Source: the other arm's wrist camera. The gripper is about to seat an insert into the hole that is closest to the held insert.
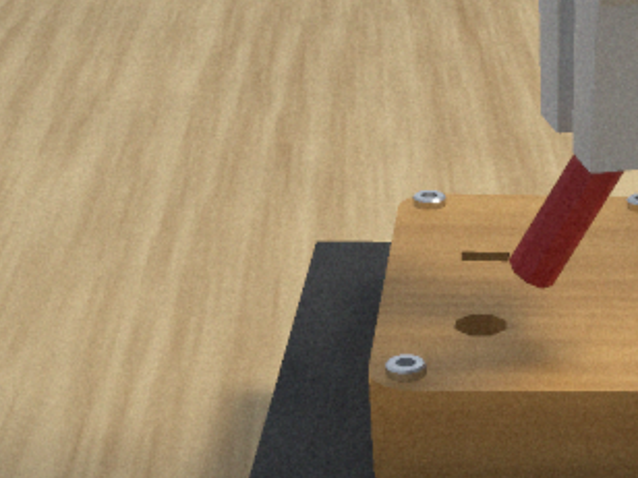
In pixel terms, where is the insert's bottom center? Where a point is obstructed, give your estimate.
[529, 275]
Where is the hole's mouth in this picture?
[481, 325]
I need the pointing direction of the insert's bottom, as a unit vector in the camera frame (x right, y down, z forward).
[-0.53, 0.74, 0.42]
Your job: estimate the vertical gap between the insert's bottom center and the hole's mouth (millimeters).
8.4 mm
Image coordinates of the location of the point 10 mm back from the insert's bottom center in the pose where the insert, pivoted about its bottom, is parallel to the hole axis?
[529, 212]
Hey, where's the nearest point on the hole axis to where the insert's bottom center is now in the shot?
[480, 274]
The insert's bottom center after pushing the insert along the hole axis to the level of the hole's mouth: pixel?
[529, 325]
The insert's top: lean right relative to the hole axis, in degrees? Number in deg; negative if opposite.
29
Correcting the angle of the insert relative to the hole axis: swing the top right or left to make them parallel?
Left
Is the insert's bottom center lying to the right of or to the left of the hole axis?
Right
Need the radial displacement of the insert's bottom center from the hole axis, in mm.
7.4 mm
